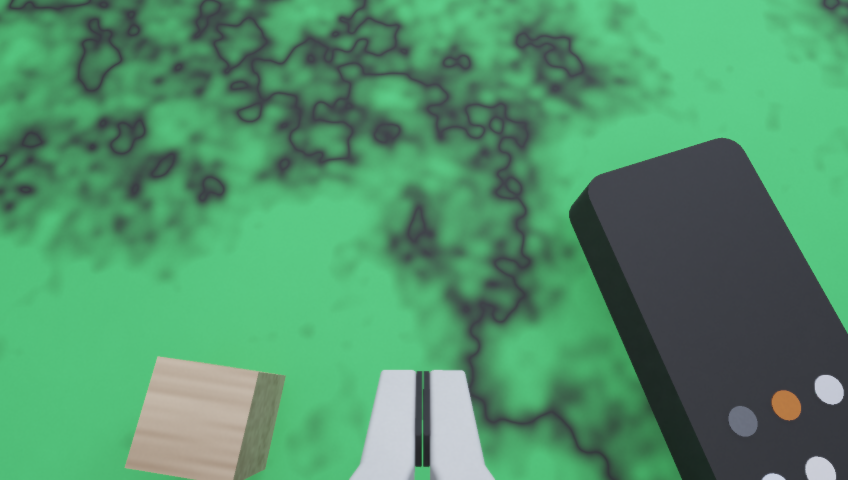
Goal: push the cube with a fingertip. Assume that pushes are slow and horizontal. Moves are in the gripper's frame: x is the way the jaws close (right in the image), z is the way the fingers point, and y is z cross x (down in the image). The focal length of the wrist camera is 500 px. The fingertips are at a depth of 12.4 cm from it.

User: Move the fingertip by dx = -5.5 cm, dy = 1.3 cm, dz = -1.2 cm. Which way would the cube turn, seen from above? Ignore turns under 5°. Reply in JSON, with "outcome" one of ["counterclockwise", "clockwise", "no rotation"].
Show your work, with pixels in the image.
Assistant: The push goes from (422, 386) to (189, 463).
In the image, it goes mostly left.
The center of mass is at (214, 416). Projected to the push's height, it's at (202, 417).
The push's line passes below the center of mass.
Pushing left, below the center of mass, turns it clockwise.
Answer: {"outcome": "clockwise"}
